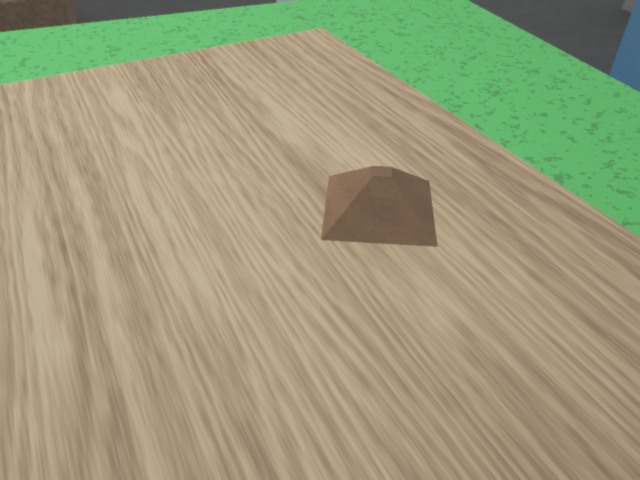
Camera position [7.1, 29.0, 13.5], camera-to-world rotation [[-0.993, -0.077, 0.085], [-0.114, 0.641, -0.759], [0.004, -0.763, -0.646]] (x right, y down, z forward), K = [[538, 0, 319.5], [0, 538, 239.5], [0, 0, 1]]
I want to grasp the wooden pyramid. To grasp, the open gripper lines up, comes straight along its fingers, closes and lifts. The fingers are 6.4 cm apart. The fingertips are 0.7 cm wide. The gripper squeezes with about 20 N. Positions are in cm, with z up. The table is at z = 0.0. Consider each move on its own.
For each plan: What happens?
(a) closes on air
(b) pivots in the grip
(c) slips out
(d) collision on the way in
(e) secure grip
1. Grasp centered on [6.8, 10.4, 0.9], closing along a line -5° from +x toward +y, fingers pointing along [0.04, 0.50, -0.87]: c
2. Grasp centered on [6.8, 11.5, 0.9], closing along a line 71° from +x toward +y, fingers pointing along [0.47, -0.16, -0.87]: c
